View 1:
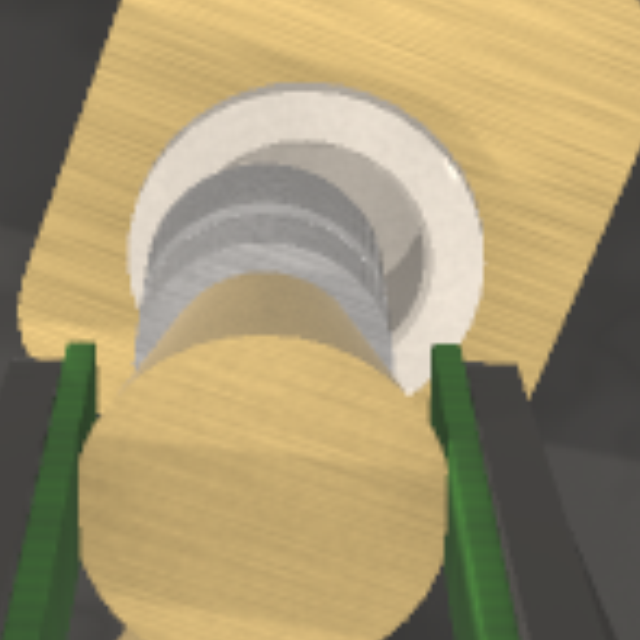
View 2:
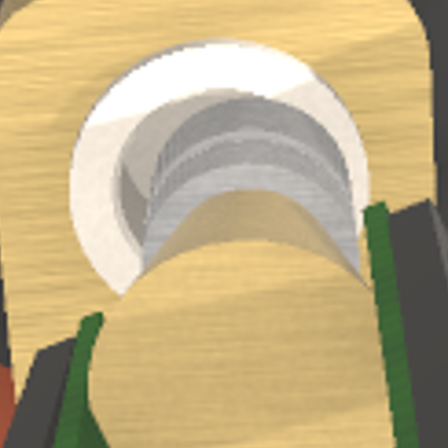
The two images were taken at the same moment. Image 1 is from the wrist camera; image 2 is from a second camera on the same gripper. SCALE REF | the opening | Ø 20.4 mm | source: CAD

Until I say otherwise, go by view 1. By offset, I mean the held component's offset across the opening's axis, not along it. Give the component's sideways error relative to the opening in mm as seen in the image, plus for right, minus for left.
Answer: -3.3 mm
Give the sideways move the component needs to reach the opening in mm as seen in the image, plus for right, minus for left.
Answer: +3.3 mm
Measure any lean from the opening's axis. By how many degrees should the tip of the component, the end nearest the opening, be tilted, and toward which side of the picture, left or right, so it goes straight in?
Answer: 4° to the right
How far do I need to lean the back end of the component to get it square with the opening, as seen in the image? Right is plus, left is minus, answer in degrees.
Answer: -4°
